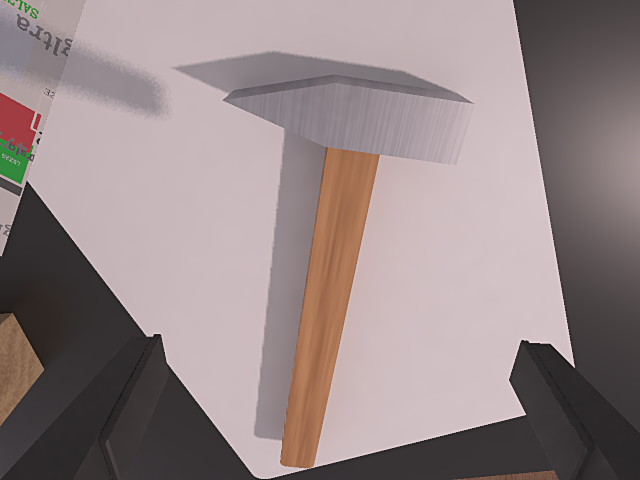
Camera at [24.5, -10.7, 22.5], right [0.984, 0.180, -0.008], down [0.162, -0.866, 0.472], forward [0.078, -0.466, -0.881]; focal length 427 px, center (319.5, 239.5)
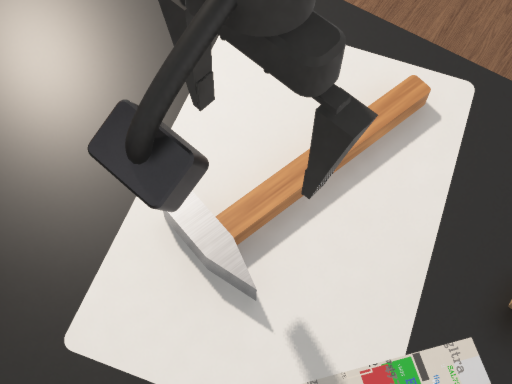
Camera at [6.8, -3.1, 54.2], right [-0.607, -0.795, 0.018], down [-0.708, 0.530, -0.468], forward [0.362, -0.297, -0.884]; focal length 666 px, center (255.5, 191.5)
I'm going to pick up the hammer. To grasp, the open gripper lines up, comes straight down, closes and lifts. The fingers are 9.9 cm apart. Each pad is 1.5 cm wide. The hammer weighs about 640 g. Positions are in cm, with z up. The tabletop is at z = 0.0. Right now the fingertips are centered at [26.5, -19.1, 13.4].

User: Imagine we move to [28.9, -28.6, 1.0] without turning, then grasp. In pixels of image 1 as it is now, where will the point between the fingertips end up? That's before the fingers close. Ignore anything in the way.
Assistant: [339, 333]

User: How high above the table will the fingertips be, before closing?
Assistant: 1.0 cm

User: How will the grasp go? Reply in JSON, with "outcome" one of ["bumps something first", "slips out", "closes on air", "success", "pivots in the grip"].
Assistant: {"outcome": "pivots in the grip"}
